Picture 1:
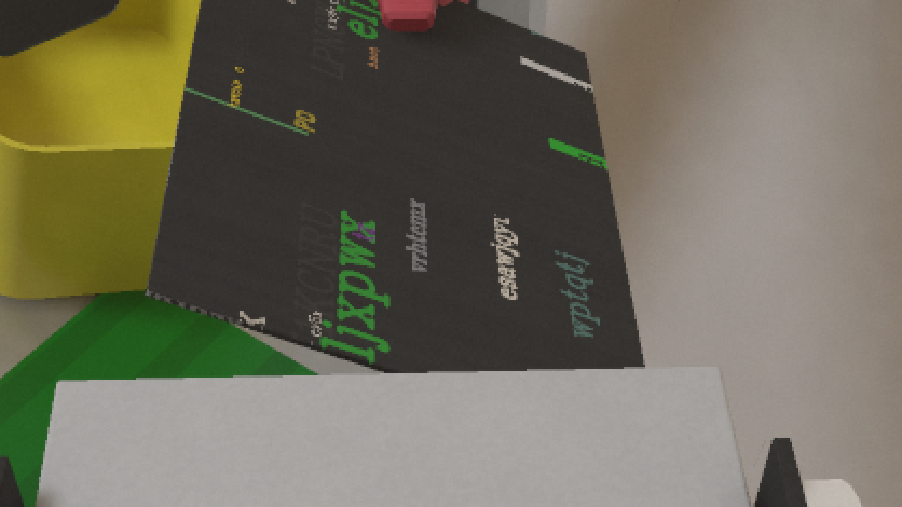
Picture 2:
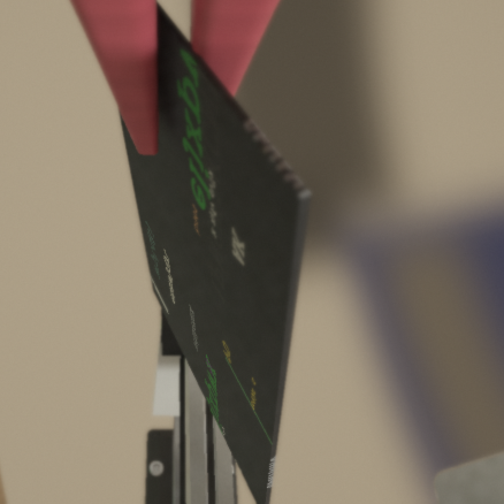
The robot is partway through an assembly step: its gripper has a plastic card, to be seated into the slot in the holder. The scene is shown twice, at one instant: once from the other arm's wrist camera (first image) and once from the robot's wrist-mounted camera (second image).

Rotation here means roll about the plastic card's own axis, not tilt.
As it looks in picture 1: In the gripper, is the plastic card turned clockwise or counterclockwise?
Clockwise
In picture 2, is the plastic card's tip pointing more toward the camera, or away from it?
Away
